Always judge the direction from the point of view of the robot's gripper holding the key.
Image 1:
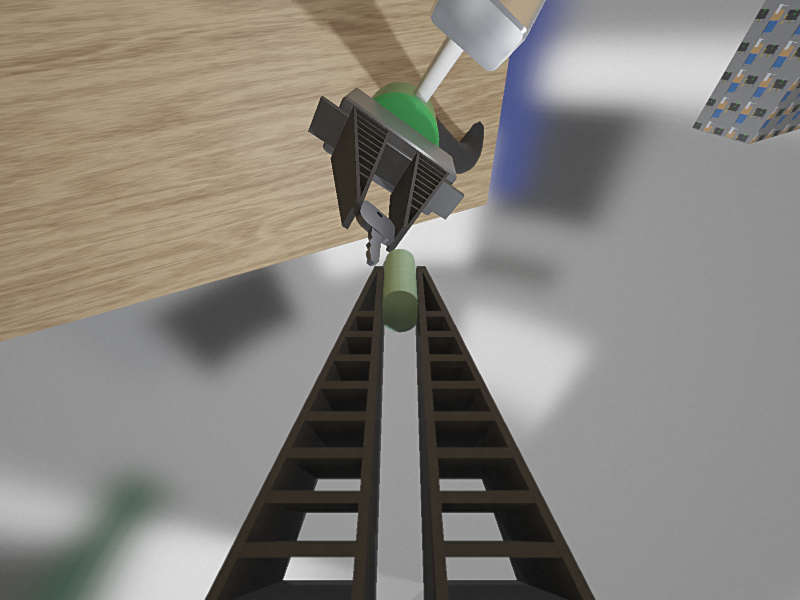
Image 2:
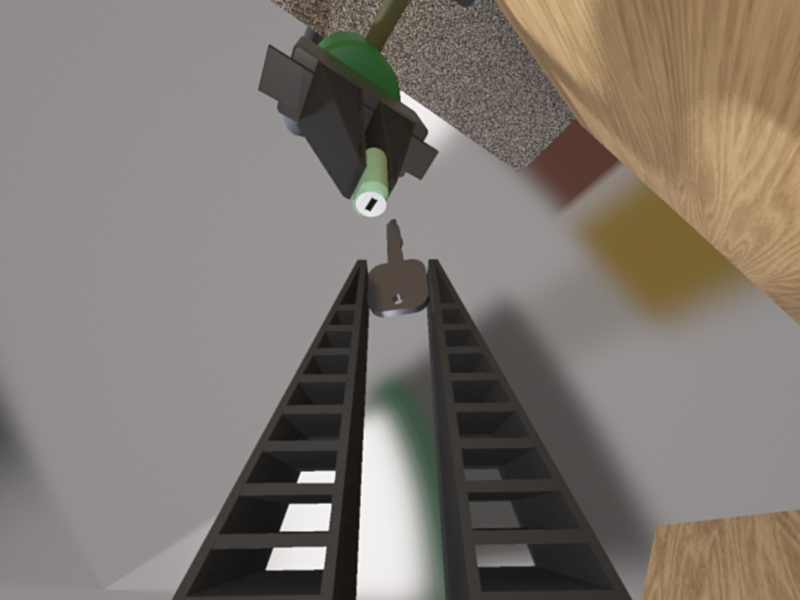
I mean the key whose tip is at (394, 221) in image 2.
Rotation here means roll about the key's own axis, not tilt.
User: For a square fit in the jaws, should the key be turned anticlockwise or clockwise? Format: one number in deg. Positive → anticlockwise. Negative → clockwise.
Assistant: -11.3
